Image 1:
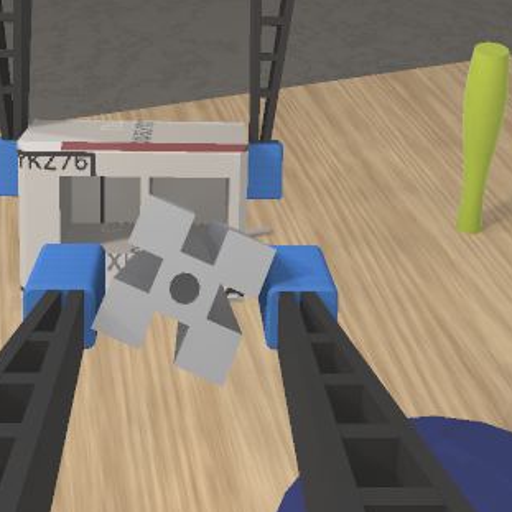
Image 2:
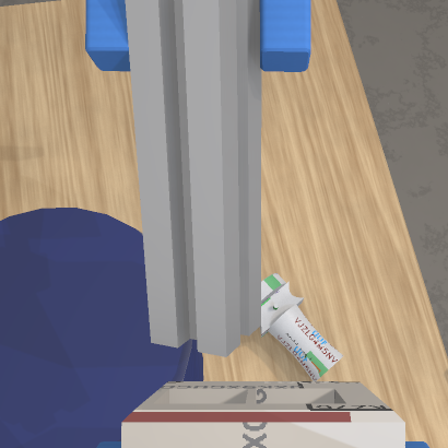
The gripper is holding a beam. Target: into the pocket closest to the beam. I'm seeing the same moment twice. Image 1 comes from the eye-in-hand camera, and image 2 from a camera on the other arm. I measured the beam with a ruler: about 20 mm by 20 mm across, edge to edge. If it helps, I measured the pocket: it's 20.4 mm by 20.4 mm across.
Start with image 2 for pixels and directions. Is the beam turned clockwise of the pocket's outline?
Yes.
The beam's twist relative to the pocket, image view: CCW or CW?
CW
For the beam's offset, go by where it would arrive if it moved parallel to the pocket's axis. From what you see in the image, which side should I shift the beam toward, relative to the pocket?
The left
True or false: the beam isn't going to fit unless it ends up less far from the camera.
True
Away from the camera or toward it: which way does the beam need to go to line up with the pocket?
toward
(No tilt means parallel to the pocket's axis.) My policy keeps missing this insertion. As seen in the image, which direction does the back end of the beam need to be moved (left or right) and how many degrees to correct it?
Right, 2 degrees
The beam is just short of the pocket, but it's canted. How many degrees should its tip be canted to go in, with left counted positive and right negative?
+2°
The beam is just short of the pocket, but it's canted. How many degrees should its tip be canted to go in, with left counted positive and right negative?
+2°
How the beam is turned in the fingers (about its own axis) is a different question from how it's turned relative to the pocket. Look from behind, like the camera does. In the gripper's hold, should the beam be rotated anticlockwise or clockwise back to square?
It should be rotated anticlockwise by 22 degrees.
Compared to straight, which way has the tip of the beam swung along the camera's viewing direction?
Away from the camera
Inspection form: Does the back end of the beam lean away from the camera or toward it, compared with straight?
The back end leans 20° toward the camera.
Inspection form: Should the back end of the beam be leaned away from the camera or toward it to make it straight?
The back end should be leaned 20° away from the camera.
